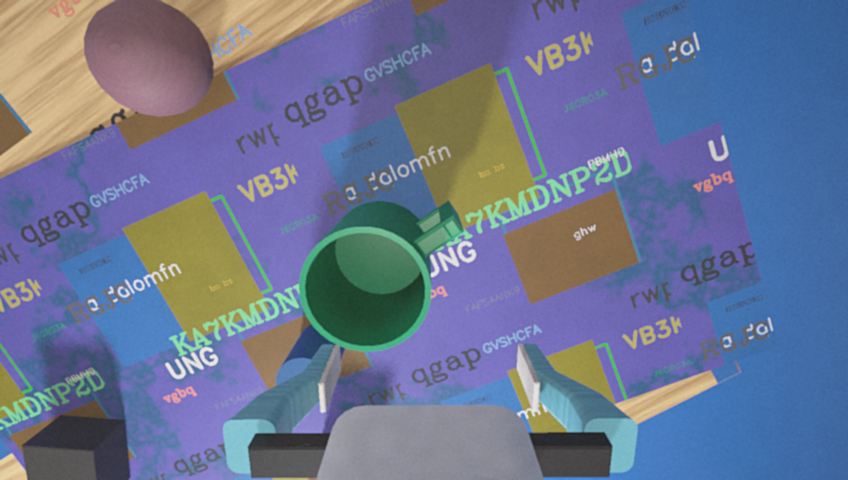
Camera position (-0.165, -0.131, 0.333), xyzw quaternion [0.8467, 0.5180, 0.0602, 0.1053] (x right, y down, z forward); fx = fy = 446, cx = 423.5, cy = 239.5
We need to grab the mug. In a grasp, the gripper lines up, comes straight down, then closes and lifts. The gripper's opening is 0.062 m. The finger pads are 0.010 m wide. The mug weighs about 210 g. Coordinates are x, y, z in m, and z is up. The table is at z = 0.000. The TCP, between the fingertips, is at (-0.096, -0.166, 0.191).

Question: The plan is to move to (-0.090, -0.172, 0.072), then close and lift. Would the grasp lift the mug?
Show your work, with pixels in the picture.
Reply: Open fingertips: (373, 272) and (474, 271)
Their height above the table: 0.072 m
Way in: clear.
The fingers overlap it by 0.019 m from their tips.
Width at the pads: 0.004 m
Once gripped, the pads press on it head-on.
Weight: about 210 g
Center of mass: (382, 260), 0.031 m horizontally from the middle of where it's gripped
The pads can hold that.
Answer: Yes.

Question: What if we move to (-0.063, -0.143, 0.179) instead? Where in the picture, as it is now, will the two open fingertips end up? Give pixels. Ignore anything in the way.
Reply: (439, 387) and (600, 387)

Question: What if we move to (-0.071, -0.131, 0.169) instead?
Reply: (457, 345) and (612, 344)

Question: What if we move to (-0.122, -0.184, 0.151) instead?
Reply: (292, 278) and (435, 277)

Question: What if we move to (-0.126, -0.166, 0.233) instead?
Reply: (248, 341) and (499, 340)
